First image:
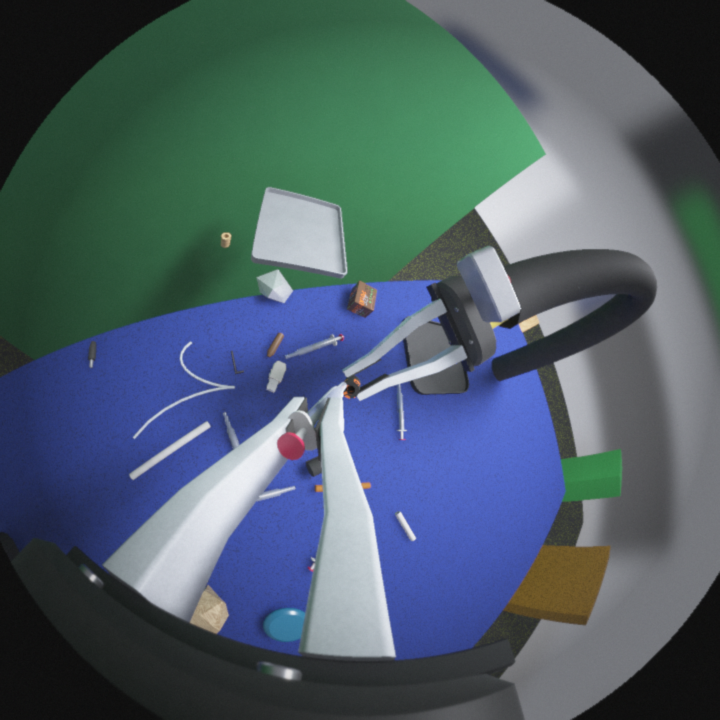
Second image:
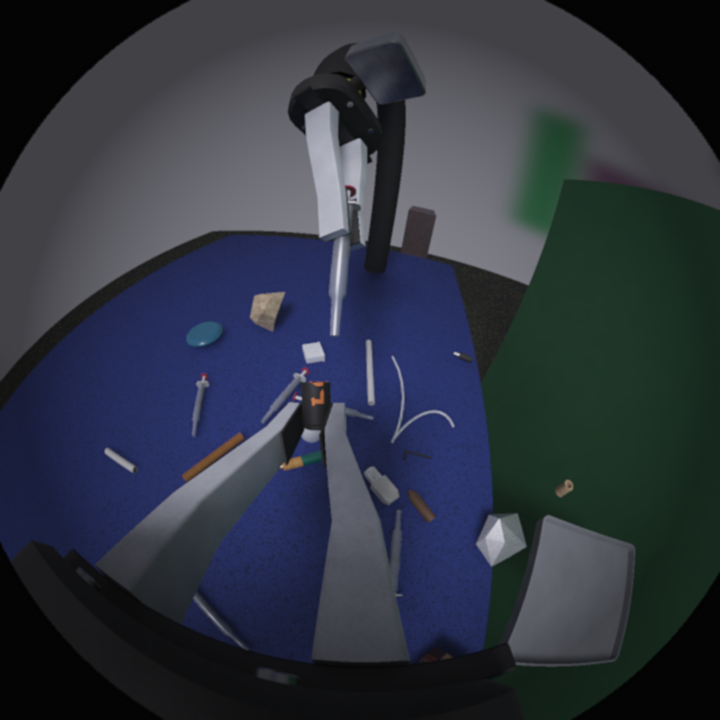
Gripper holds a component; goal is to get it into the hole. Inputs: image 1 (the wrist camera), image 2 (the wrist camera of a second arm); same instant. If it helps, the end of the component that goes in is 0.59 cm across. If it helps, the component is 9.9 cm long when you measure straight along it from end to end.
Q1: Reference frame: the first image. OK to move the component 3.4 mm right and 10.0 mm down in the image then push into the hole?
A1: No. Tilt the component's back end 6.1 deg right, pivoting on its leading end. Then make that move, and guide it straight in.
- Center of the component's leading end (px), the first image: (343, 385)
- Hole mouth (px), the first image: (350, 389)
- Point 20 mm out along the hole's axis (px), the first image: (348, 396)
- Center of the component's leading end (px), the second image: (334, 335)
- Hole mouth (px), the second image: (315, 382)
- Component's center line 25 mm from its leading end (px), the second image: (337, 290)
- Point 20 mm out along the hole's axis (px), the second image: (315, 343)
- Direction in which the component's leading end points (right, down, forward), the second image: [-0.04, 0.99, -0.09]
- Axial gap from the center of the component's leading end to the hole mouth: 23.6 mm
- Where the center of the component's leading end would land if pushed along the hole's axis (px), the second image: (335, 382)
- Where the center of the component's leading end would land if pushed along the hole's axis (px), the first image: (346, 378)
